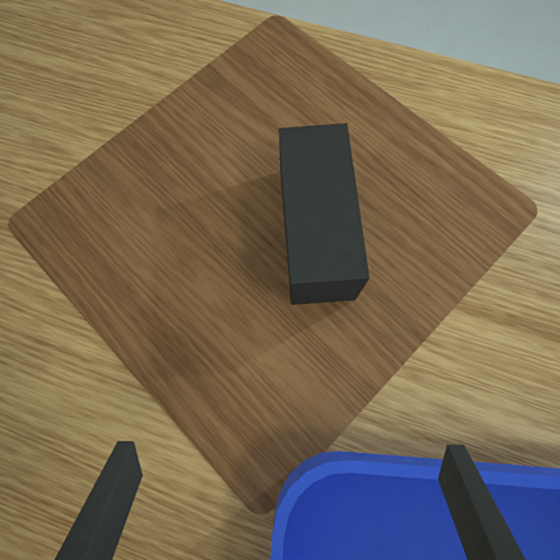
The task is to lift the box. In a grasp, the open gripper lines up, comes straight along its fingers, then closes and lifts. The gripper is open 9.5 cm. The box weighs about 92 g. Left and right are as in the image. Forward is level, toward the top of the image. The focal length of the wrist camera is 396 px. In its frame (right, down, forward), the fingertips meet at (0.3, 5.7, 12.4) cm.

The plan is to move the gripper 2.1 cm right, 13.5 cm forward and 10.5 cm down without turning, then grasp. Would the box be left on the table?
Yes

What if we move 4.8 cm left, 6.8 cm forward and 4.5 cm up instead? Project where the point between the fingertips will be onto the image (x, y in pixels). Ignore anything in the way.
(100, 197)

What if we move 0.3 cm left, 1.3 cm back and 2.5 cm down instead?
(282, 490)

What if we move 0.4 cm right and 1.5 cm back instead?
(303, 513)

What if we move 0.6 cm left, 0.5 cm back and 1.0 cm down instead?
(270, 472)

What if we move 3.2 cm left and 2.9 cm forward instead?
(193, 367)

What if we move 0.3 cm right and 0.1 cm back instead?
(297, 464)

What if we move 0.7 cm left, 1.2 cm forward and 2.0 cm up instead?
(262, 422)

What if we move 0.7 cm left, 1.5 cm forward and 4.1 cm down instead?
(271, 409)
